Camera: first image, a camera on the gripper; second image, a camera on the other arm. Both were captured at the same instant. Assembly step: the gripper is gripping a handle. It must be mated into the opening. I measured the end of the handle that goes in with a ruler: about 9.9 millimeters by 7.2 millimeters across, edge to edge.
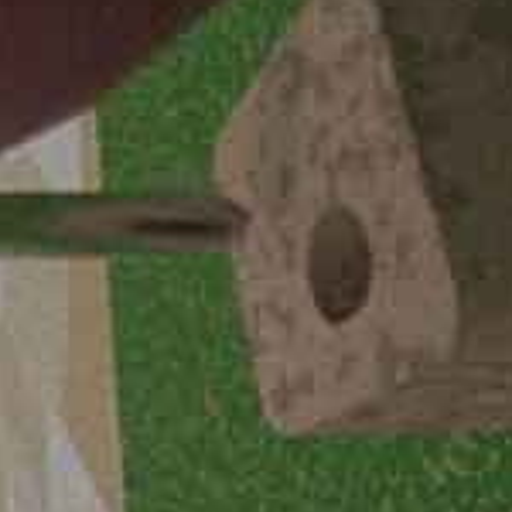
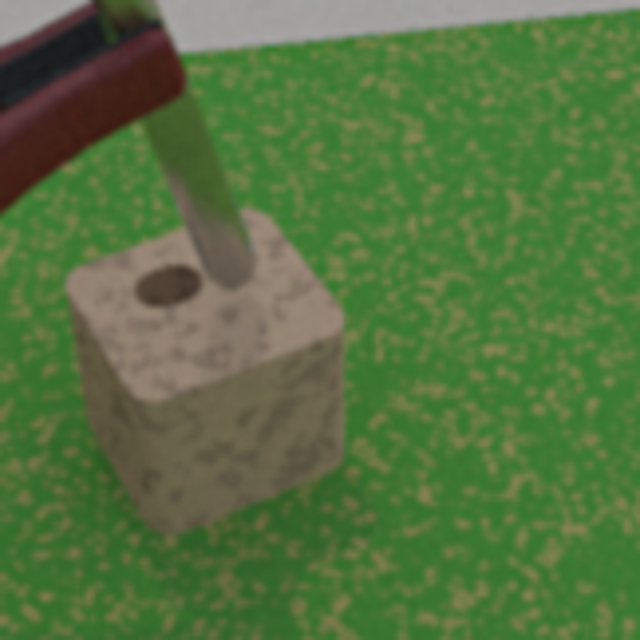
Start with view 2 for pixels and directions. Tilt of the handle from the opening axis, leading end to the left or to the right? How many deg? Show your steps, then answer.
Leading end at [237, 279]
30 mm back along its center line: [190, 163]
If it were straight, that would be at [229, 147]
The difference has a component of 40.7 px to the left
At about 6.03 px/mm, that's 40.7 / 6.03 = 6.7 mm
Its rear end leans asin(6.7 / 30) = 13° that way, so its leading end points to the right
Final answer: Right, 13°

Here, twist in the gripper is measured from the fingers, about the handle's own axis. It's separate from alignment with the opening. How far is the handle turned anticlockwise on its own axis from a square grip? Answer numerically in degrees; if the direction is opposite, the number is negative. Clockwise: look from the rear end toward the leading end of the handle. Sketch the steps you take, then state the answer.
Across its leading end, its midline runs from [221, 284] to [253, 274]
Square in the fingers, that would run from [223, 287] to [251, 271]
So it's rolled about 17° clockwise
Final answer: -17

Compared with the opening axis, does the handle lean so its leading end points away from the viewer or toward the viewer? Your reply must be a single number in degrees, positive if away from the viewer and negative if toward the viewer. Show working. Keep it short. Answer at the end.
If it were straight, the handle would be seen about 47° from end-on
It's seen about 43° from end-on
Its rear end leans 47 - 43 = 4° toward the viewer, so its leading end points away from the viewer
Final answer: 4

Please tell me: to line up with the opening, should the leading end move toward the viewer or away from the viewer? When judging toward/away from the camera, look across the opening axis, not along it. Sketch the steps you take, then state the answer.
View 2: leading end at [237, 279], opening at [168, 286]
View 1: leading end at [231, 224], opening at [337, 265]
Let g be the gap along the axis, d the offset away from view 2's camera, and s the offset to the right in view 2
s ≈ 12.5 mm
In view 2 it looks 0.0 mm out along the axis: 0.73 g + 0.68 d - 0.02 s = 0.0
In view 1 it looks -5.4 mm across the axis (down is positive): 1.0 d - 0.06 s = -5.4
Solving: g = 4.7 mm, d = -4.6 mm
Final answer: Away

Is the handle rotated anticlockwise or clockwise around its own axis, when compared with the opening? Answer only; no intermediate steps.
Clockwise

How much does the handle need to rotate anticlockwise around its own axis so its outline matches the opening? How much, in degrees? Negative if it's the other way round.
17

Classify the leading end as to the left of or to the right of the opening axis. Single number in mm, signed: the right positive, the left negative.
12.5

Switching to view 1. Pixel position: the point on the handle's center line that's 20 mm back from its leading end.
[49, 225]

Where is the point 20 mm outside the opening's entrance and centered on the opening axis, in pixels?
[111, 282]

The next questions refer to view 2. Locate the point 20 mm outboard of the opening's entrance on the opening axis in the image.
[160, 202]

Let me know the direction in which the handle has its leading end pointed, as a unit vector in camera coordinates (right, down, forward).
[0.26, 0.63, 0.73]

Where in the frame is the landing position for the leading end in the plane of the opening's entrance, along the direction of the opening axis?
[238, 297]

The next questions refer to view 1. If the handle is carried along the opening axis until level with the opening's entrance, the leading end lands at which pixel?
[279, 220]

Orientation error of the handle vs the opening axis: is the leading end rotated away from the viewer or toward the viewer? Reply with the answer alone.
Away

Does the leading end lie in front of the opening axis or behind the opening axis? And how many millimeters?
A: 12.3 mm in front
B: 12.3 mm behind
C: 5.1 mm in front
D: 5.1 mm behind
B
